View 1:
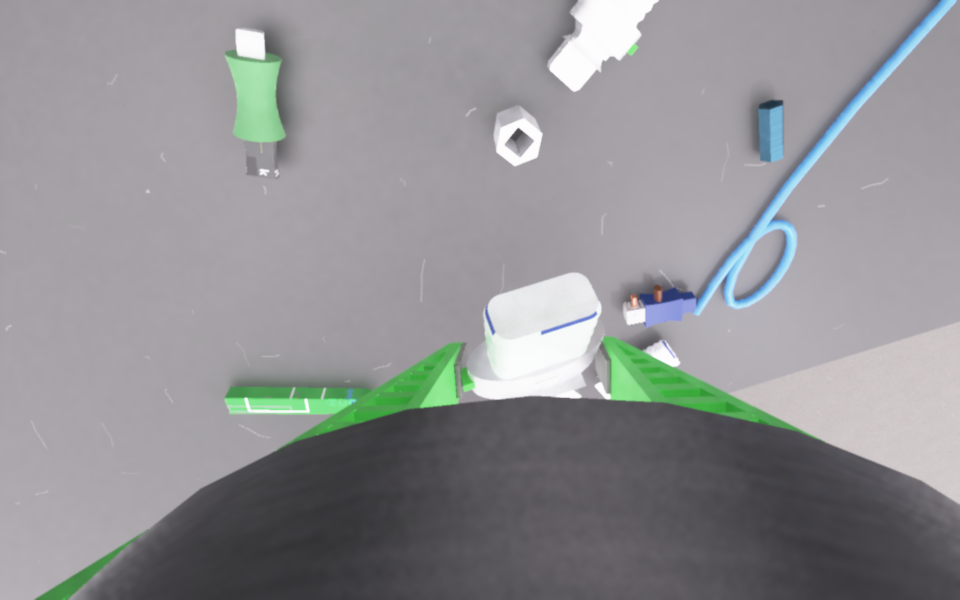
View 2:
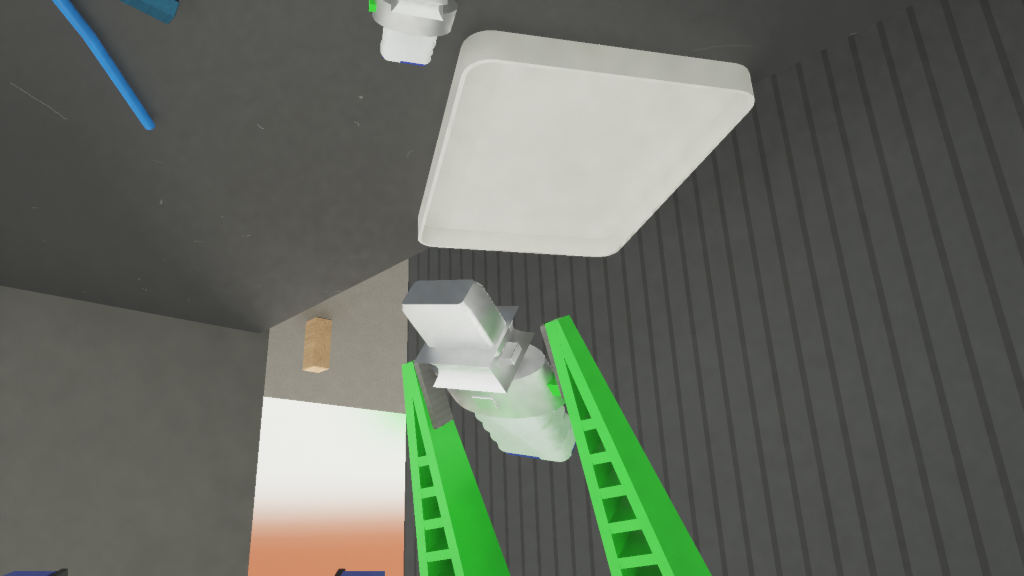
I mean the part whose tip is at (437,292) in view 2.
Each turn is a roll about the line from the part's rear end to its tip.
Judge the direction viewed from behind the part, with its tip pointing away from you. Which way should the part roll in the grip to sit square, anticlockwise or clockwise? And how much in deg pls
clockwise, 18°

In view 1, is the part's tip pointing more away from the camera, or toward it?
away

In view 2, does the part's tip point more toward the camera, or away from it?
toward
